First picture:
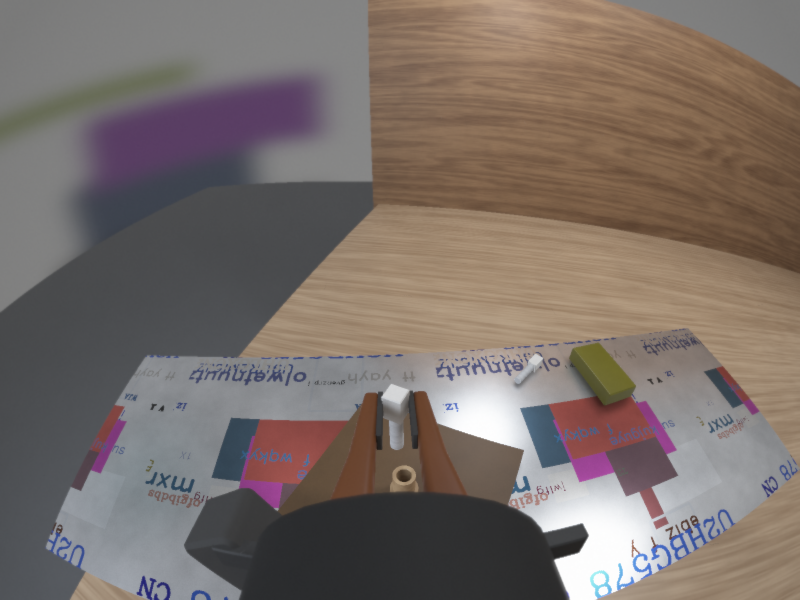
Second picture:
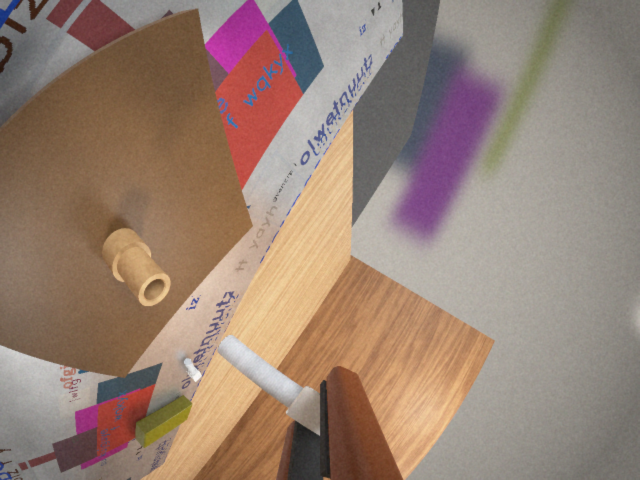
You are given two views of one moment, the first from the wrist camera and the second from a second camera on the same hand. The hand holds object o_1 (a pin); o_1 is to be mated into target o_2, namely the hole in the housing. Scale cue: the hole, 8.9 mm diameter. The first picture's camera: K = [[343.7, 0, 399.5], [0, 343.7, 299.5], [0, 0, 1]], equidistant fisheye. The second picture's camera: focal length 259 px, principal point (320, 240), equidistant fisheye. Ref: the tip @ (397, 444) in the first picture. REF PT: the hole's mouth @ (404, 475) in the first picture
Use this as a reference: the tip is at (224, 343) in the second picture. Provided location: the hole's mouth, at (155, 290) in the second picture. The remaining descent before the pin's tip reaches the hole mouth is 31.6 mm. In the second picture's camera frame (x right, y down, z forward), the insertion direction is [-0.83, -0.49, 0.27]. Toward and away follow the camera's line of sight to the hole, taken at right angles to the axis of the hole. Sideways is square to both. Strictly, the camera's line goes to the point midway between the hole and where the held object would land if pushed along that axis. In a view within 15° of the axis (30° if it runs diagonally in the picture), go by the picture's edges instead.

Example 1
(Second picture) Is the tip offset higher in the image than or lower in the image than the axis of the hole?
higher
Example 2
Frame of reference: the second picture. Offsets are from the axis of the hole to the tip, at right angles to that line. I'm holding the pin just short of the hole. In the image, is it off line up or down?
up
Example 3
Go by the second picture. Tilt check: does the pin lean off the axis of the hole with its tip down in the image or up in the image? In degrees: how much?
0 degrees
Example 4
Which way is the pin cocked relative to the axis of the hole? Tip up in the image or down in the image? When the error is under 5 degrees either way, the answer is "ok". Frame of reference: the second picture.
ok
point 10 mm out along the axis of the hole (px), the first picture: (404, 467)
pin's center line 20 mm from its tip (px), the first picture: (396, 422)
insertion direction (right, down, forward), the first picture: [0.01, 0.85, 0.53]
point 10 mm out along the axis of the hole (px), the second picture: (171, 308)
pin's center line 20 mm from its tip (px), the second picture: (279, 386)
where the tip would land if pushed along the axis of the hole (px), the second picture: (161, 281)
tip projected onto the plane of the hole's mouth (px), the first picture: (397, 473)
